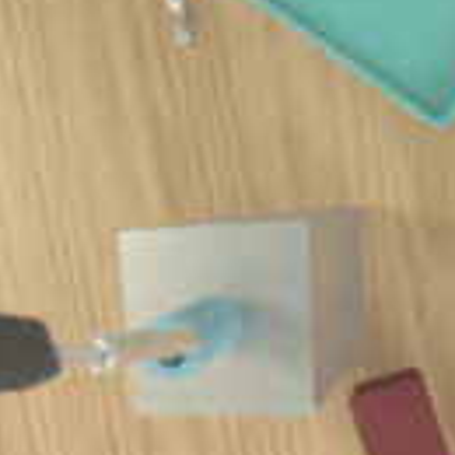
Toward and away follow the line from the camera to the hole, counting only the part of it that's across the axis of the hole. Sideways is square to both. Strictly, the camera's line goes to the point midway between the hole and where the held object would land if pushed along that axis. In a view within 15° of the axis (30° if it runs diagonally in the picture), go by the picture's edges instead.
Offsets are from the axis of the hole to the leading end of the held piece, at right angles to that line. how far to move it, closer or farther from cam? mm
farther, 7.4 mm

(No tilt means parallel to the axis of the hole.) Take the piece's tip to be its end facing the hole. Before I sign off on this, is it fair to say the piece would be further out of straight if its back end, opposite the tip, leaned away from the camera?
Yes

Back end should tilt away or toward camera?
toward

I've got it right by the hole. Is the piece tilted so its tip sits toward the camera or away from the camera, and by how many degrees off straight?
Tip toward the camera, 5°

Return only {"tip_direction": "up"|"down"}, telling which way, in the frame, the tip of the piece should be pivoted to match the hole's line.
{"tip_direction": "up"}

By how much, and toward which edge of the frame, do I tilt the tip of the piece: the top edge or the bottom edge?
8° toward the top edge

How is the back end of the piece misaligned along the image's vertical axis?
Tilted up
